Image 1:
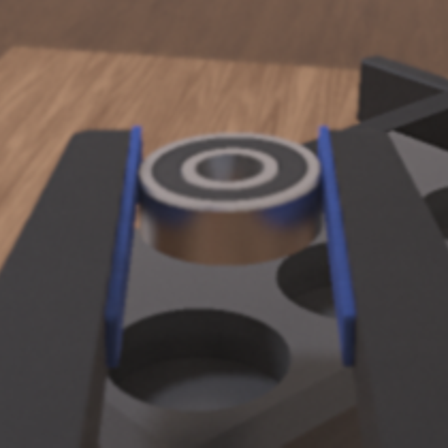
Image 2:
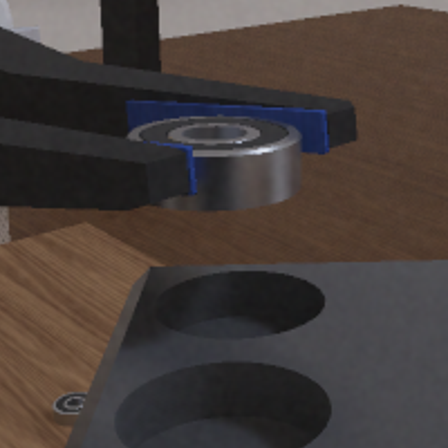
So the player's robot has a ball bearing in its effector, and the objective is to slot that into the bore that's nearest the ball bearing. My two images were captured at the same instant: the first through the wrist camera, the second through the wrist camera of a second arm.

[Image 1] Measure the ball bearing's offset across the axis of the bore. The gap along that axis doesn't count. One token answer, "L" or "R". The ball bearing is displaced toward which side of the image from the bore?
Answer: R
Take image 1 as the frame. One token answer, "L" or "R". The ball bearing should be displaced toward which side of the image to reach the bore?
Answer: L
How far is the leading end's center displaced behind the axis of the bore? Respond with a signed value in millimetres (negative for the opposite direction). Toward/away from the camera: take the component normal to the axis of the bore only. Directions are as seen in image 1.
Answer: 0.2
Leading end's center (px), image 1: (231, 222)
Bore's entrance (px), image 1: (197, 356)
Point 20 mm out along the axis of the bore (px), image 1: (196, 173)
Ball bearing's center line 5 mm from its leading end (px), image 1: (229, 175)
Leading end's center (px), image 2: (214, 185)
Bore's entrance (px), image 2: (239, 302)
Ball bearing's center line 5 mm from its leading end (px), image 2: (214, 141)
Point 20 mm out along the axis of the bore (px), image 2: (235, 131)
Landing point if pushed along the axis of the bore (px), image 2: (218, 312)
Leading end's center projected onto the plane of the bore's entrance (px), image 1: (231, 354)
